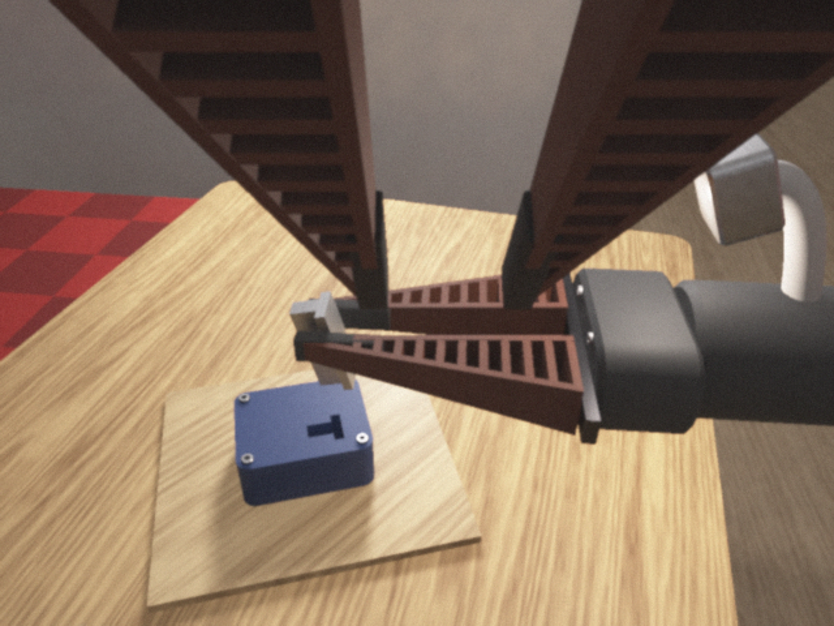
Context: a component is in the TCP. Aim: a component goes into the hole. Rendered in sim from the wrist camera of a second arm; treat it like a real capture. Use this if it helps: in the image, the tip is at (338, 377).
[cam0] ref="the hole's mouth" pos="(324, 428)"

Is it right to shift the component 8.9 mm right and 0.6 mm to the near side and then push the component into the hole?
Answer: No. That move goes the wrong way. Tilt the component's tail end 13 degrees right and 3 degrees to the far side, pivoting on its tip. Turn it 18 degrees counterclockwise, as seen from its tail end. Move the component 8.9 mm left and 0.6 mm to the near side. Then push it straight in.

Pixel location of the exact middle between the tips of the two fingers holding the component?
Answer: (302, 328)

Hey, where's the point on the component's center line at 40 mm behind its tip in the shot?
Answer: (312, 314)

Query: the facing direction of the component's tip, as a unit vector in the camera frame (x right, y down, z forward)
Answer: [0.22, 0.76, 0.61]

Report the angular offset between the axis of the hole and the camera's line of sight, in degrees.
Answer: 45 degrees

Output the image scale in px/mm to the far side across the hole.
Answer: 1.5

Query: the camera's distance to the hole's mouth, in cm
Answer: 34.1 cm

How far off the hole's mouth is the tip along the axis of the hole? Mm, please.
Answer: 31.3 mm

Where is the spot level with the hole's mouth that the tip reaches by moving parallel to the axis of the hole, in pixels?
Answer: (342, 425)
